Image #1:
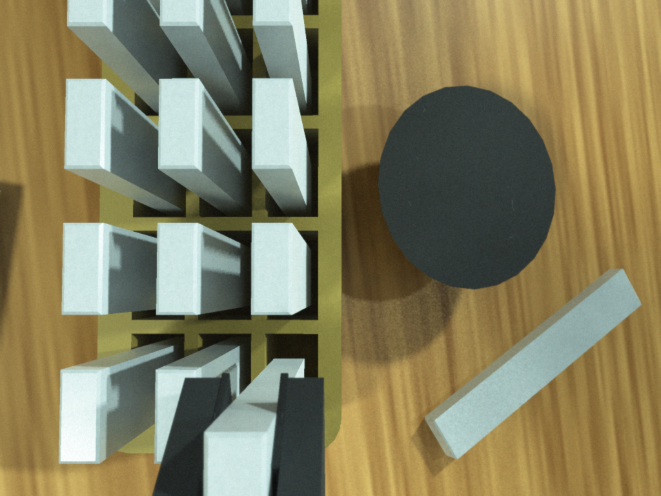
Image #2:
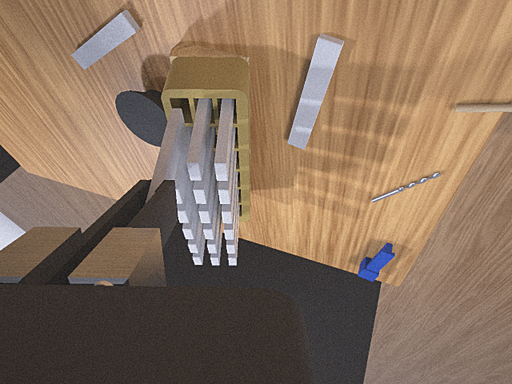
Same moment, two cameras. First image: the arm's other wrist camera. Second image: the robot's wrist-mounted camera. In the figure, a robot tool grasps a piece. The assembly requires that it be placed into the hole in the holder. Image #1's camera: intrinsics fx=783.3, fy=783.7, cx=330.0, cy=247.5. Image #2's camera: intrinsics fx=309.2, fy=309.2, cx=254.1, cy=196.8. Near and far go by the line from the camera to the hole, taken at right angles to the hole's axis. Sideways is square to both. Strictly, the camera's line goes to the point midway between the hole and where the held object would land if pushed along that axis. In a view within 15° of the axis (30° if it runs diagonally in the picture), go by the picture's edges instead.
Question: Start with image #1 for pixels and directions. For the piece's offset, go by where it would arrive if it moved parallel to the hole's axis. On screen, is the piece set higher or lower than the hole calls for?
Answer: lower
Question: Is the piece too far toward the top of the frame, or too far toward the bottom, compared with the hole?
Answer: Too far toward the bottom
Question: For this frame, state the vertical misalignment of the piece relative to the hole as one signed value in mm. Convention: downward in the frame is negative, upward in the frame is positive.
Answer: -2 mm
